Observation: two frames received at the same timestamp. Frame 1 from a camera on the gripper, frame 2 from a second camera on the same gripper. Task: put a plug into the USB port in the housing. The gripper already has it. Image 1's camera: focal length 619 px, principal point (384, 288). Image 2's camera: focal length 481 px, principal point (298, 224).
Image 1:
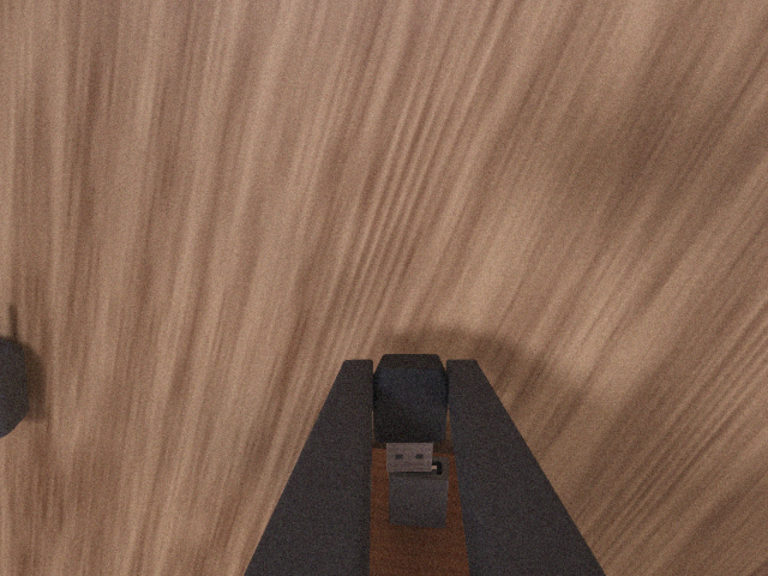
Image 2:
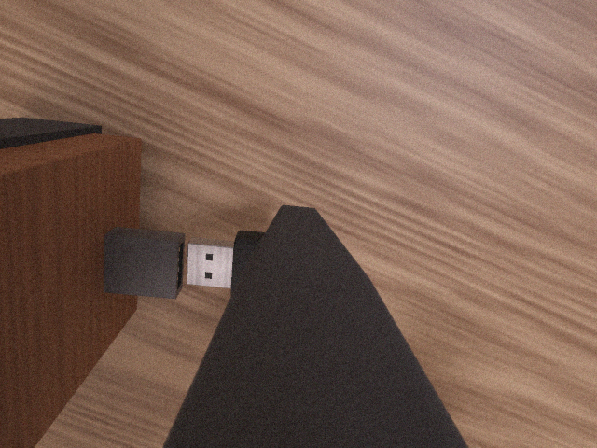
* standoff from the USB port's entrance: 3 mm
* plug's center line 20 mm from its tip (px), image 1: (409, 409)
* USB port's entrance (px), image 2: (180, 265)
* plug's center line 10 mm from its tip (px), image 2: (226, 264)

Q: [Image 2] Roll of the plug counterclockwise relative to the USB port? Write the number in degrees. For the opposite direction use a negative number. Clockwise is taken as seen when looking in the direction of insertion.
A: 6
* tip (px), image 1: (408, 465)

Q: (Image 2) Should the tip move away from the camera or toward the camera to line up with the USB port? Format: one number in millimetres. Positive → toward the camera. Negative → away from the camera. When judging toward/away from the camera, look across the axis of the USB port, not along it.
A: -4

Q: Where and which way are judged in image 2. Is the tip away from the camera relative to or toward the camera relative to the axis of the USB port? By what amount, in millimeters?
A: 4 mm toward

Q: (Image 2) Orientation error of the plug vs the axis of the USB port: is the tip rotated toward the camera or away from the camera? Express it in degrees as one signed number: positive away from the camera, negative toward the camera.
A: 1

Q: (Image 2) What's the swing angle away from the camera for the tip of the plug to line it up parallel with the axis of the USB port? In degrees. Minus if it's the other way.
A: -1
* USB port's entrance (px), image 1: (419, 466)
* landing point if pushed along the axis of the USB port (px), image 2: (178, 259)
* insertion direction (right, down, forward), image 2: [-0.99, -0.10, -0.04]
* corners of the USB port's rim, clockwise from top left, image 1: (397, 458), (442, 461), (441, 475), (395, 471)
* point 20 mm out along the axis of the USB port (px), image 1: (421, 410)
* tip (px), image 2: (189, 260)

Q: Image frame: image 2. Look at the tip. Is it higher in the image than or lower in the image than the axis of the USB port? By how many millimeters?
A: 2 mm higher
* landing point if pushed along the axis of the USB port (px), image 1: (408, 473)

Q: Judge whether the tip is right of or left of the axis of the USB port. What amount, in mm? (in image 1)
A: 3 mm left

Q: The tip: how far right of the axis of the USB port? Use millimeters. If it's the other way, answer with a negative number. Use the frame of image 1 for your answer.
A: -3
